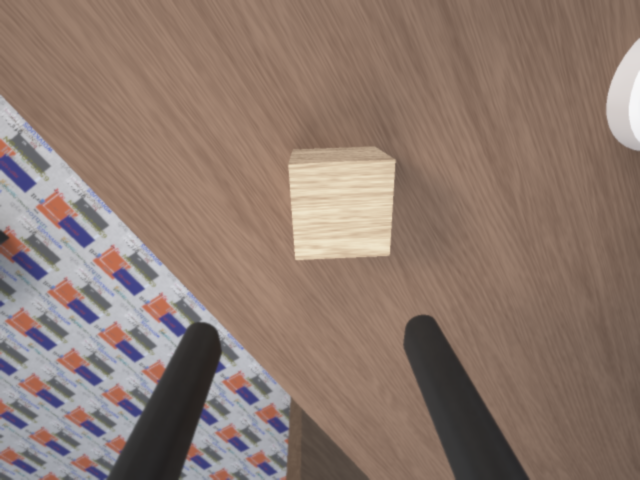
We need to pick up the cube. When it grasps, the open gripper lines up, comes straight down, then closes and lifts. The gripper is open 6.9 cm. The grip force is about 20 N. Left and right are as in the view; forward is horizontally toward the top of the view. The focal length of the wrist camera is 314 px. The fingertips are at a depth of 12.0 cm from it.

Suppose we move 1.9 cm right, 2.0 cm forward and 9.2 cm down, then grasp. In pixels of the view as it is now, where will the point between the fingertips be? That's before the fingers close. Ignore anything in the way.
(340, 209)

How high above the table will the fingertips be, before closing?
4.5 cm

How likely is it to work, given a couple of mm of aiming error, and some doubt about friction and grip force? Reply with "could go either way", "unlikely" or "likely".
likely

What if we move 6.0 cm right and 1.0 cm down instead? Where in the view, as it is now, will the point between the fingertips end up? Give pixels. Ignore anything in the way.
(457, 316)

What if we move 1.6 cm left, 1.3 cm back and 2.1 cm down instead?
(278, 328)

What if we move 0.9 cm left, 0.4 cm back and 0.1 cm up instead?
(290, 346)

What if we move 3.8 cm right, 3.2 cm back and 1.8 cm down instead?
(392, 361)

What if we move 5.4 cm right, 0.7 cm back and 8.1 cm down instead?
(396, 255)

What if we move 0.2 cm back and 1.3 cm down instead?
(312, 318)

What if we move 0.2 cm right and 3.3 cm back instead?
(318, 398)

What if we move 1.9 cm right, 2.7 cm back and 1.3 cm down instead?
(355, 362)
